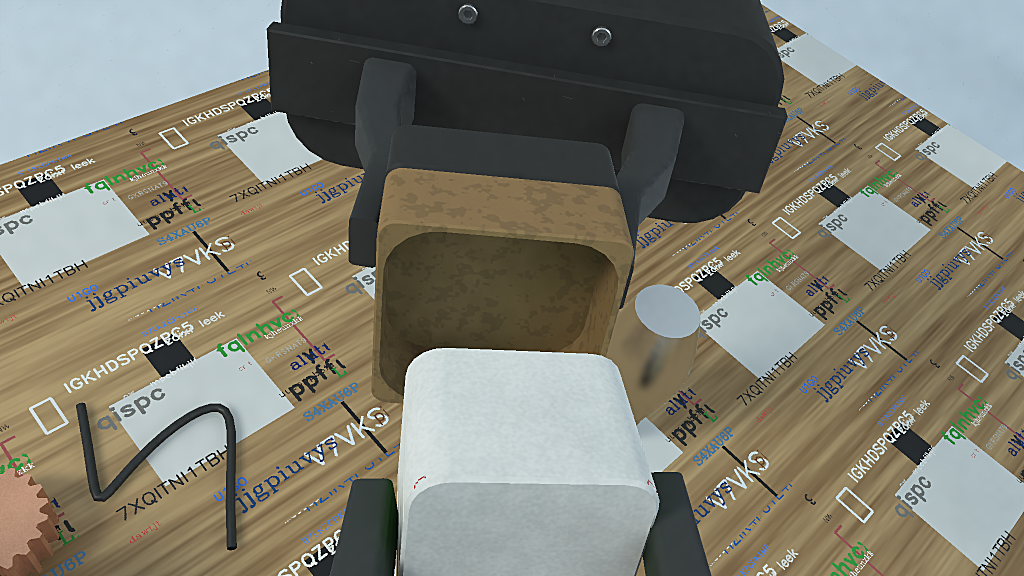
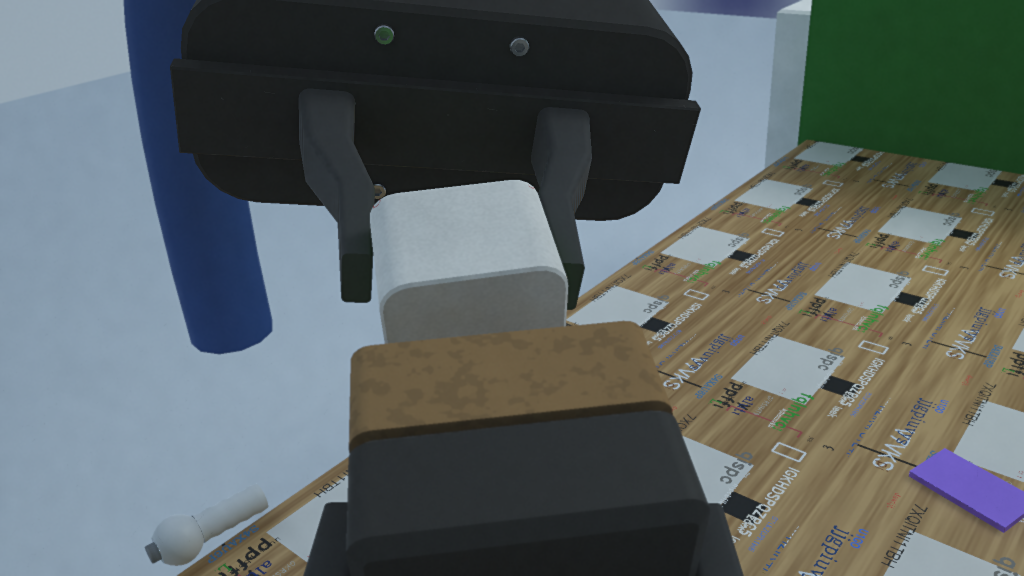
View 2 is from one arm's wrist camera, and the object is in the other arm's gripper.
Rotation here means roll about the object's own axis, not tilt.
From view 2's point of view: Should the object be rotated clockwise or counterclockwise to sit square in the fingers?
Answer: clockwise
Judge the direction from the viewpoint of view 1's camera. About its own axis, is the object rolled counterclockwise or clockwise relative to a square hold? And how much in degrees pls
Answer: clockwise, 9°
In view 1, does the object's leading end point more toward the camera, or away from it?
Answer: away
